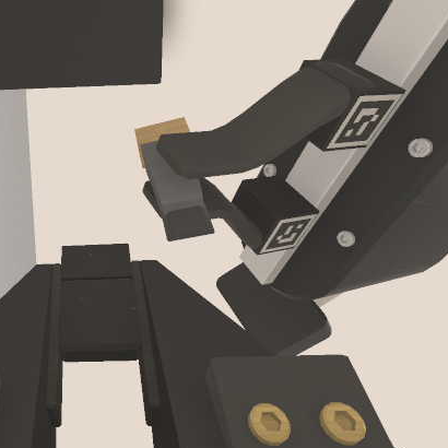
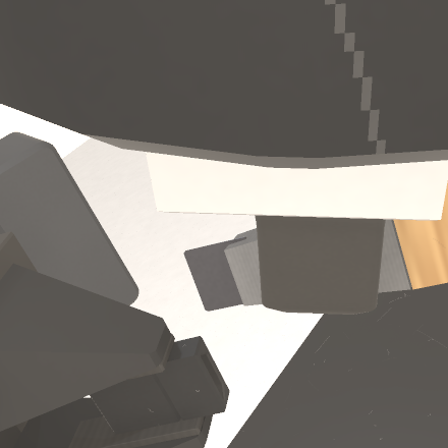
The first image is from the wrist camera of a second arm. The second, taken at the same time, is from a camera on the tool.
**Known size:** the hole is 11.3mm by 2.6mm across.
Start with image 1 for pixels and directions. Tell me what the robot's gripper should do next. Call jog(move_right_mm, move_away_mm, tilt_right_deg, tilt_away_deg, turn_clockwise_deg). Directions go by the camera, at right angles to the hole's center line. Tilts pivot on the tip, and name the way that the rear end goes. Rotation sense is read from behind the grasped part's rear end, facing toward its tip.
jog(-21.6, -6.7, 0, -4, -12)
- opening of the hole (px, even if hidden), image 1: [95, 251]
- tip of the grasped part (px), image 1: [190, 234]
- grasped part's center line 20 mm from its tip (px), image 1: [175, 183]
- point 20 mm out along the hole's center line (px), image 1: [92, 191]
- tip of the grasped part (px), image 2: [196, 279]
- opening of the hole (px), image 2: [214, 373]
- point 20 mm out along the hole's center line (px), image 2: [316, 351]
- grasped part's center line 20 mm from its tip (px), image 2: [310, 254]
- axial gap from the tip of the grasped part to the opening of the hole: 6.9 mm
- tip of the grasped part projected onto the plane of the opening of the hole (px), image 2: [159, 289]
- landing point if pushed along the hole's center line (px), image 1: [197, 257]
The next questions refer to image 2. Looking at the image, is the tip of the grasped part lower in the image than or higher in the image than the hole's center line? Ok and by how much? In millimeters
16.7 mm higher
